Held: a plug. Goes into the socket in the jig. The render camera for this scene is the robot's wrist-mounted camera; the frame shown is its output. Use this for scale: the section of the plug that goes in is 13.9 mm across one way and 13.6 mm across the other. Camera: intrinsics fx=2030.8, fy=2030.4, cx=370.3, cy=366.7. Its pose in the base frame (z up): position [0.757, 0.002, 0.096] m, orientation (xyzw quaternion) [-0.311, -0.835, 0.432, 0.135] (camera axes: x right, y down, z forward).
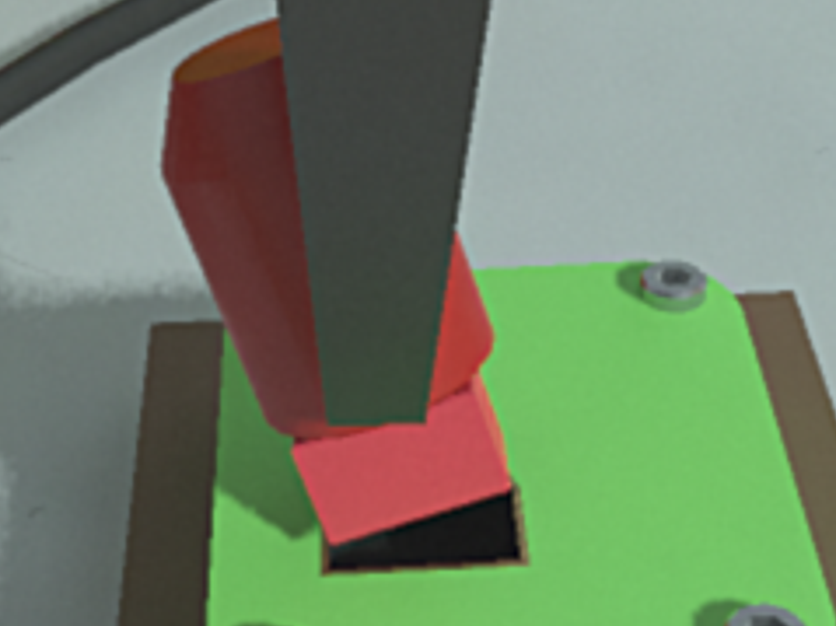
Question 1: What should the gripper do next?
Tilt the plug's upper end 17.2 degrees right and 11.2 degrees toward the camera, pivoting on its lower end. Then push it straight in.
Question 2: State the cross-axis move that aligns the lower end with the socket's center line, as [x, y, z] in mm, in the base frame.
[0.0, 0.0, 0.0]
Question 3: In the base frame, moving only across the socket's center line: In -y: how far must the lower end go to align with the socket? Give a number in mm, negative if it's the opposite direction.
0
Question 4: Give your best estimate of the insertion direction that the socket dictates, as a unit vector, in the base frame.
[0.00, 0.00, -1.00]
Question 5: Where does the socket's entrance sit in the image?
(420, 505)
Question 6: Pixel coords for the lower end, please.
(419, 475)
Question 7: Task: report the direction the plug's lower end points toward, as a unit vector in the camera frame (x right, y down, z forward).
[0.34, 0.85, 0.40]
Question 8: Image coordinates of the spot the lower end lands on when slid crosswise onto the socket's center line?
(419, 475)
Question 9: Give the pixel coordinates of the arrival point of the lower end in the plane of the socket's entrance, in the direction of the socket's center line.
(420, 504)
